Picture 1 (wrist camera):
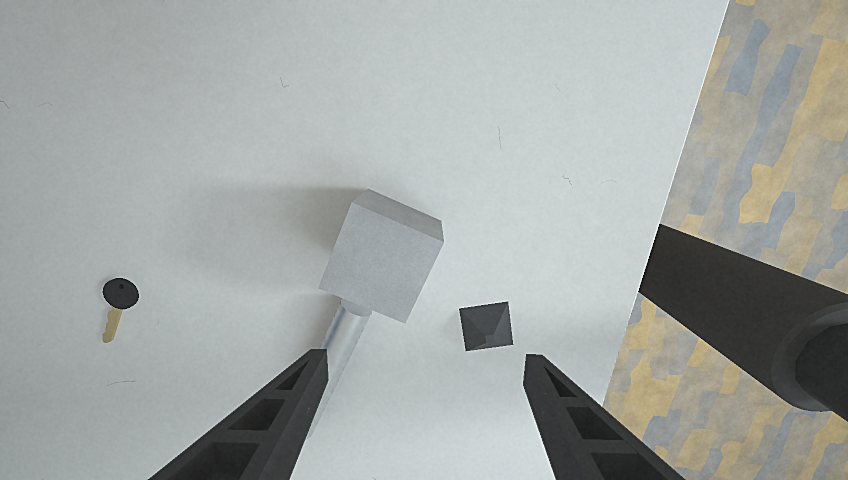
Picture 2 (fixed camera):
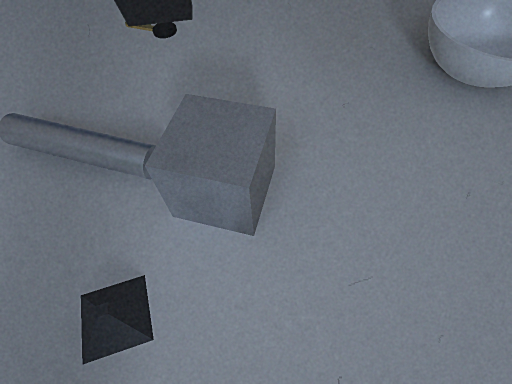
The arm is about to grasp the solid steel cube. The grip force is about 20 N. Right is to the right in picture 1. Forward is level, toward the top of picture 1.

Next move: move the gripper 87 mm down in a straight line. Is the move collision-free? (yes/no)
yes
